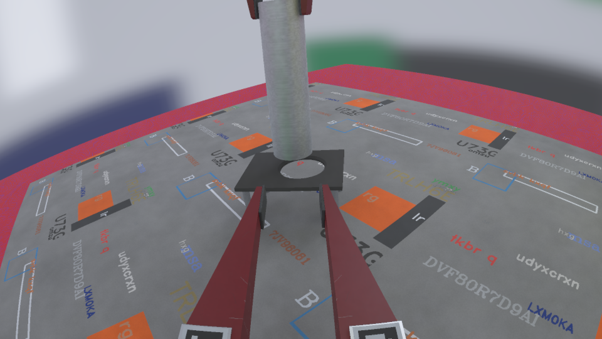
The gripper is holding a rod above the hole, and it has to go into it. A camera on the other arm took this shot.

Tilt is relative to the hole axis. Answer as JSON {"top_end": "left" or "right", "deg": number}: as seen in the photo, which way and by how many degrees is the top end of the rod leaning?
{"top_end": "right", "deg": 2}
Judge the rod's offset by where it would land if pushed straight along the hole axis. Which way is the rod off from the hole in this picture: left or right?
left
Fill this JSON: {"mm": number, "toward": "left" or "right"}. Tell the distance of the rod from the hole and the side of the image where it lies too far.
{"mm": 5.2, "toward": "left"}
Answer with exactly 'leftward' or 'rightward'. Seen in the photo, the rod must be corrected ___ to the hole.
rightward
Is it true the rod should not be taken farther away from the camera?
Yes
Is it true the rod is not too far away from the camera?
No
